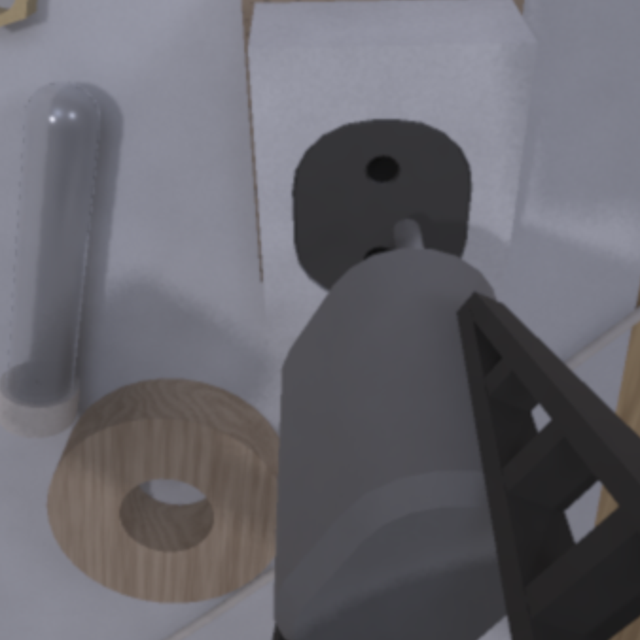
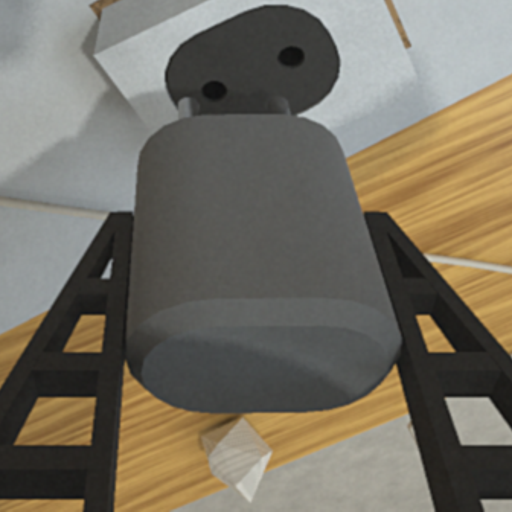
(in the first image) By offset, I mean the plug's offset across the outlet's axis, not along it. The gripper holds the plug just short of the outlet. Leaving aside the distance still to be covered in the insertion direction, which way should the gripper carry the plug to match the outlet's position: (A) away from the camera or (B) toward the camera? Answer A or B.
B
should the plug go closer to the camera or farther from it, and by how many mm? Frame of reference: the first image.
closer to the camera, 5 mm
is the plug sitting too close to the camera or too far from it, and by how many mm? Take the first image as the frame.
too far from the camera, 5 mm
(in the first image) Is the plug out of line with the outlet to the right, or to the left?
left
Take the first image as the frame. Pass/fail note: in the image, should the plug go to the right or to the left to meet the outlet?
To the right
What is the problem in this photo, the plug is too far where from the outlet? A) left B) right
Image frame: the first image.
A
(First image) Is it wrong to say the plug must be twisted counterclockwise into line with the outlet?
No
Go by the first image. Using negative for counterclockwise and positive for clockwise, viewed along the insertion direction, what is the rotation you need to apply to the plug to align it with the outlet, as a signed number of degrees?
-28.9°
